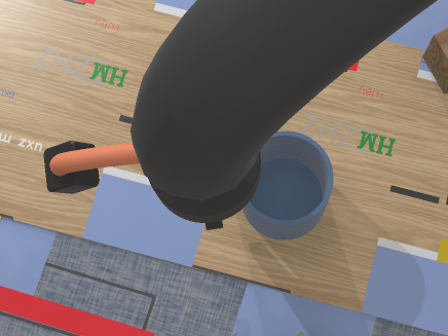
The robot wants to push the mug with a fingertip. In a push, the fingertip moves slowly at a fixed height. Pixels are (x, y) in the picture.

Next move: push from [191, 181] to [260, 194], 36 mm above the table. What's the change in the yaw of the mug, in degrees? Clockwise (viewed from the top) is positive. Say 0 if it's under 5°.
-15
